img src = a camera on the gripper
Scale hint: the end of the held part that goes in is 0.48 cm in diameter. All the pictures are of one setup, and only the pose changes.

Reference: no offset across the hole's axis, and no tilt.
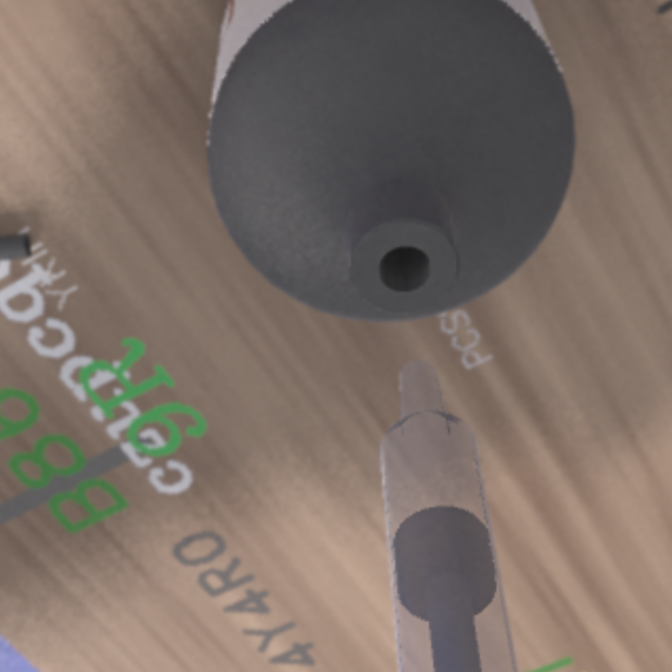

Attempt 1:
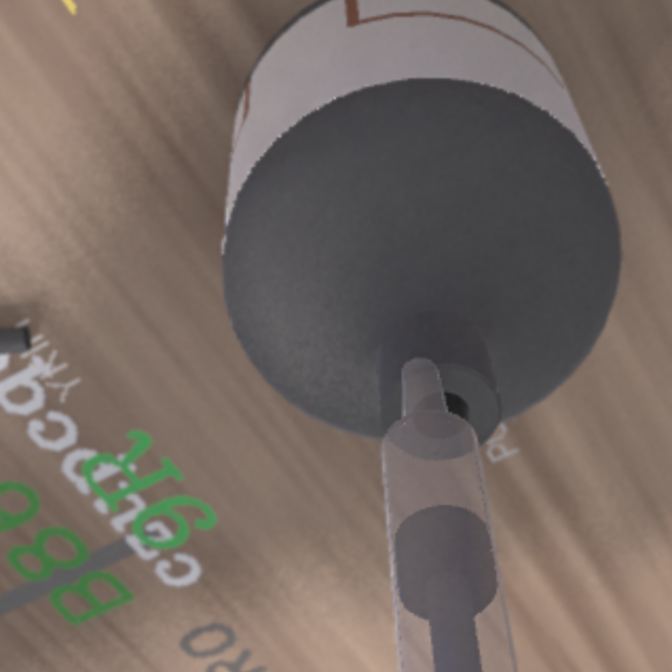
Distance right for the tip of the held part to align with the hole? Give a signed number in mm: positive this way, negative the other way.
2
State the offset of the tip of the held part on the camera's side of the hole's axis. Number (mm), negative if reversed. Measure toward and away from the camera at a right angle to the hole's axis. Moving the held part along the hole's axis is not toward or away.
7
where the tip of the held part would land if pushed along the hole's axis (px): [419, 369]

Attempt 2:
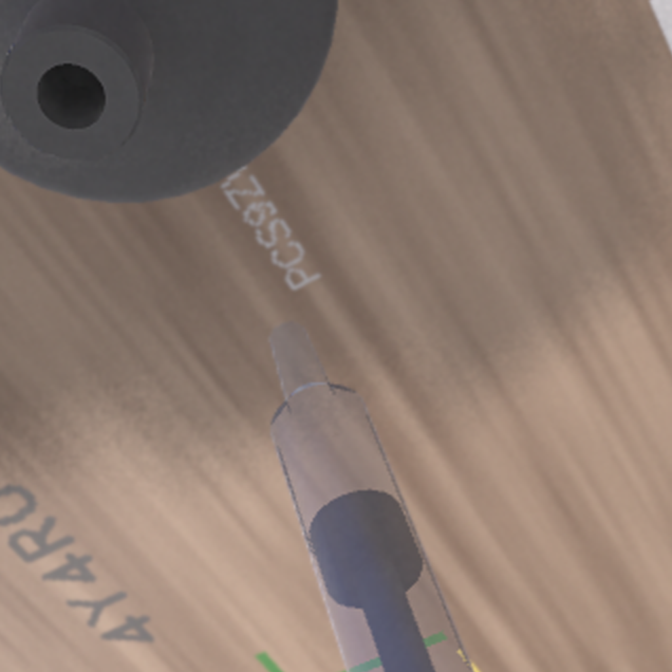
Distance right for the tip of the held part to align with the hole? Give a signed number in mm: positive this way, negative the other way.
-24
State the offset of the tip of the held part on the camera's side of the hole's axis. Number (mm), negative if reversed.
-21
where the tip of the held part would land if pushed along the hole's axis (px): [288, 322]

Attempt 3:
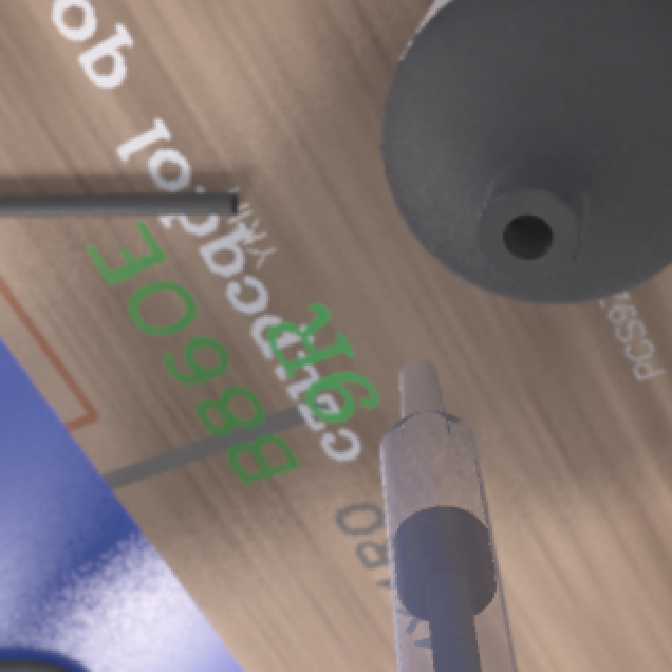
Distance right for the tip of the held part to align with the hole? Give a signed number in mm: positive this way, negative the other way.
7
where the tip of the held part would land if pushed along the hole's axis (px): [470, 228]
